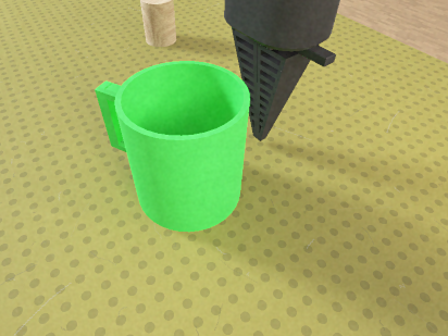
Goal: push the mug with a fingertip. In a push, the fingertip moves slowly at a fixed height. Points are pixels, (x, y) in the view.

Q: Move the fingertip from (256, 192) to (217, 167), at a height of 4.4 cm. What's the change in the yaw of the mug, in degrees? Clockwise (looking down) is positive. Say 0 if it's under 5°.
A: 0
